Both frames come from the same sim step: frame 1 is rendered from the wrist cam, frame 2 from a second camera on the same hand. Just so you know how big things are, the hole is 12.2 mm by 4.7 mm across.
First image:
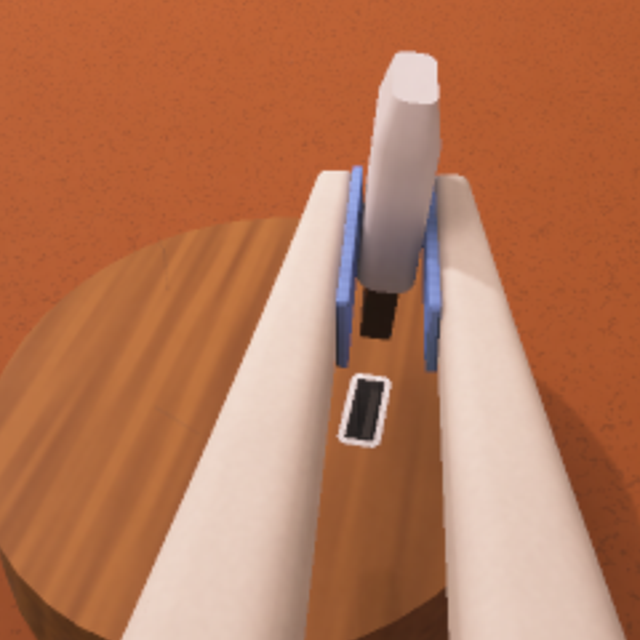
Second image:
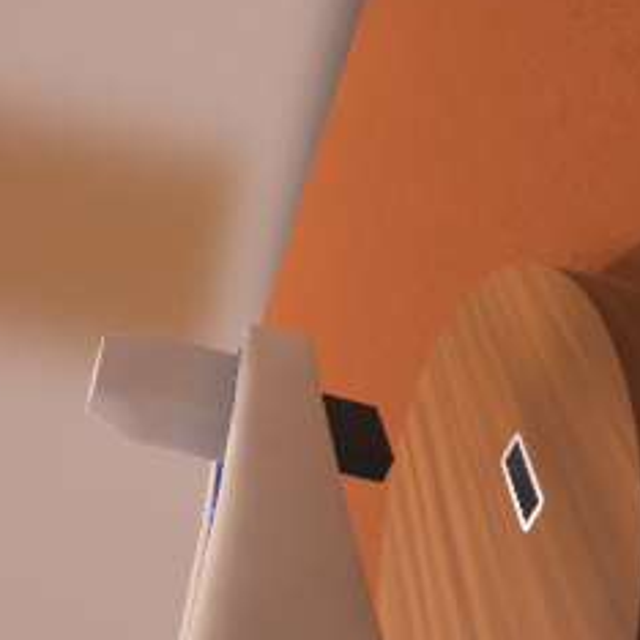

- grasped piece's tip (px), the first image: (376, 308)
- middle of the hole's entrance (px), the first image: (365, 408)
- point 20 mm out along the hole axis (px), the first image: (366, 315)
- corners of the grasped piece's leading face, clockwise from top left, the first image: (364, 278), (392, 282), (390, 341), (359, 338)
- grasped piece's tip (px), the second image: (379, 443)
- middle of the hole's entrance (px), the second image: (521, 480)
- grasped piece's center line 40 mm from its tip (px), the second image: (99, 373)
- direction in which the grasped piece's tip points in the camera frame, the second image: [0.95, 0.26, 0.17]
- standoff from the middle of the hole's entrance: 21.3 mm
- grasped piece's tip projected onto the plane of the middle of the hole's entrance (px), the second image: (525, 472)
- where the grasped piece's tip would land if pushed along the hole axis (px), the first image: (374, 409)
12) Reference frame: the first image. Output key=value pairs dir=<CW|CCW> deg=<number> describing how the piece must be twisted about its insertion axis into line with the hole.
dir=CW deg=7
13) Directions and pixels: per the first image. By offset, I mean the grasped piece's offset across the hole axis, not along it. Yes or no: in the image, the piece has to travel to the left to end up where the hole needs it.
Yes
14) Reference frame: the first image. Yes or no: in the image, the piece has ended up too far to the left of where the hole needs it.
No
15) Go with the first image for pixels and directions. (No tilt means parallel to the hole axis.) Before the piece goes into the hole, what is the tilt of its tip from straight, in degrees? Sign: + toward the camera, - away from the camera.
-4°
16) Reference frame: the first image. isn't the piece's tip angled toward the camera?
no
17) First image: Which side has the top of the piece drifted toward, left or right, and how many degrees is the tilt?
Right, 6°
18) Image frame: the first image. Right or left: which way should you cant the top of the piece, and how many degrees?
Left, 6 degrees
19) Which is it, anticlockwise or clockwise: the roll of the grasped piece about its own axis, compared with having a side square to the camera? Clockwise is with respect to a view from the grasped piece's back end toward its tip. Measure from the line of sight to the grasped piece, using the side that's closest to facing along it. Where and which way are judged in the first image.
anticlockwise
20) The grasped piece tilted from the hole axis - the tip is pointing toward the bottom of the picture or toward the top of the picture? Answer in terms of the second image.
down
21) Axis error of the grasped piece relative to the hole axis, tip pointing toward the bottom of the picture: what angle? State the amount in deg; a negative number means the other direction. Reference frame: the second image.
3
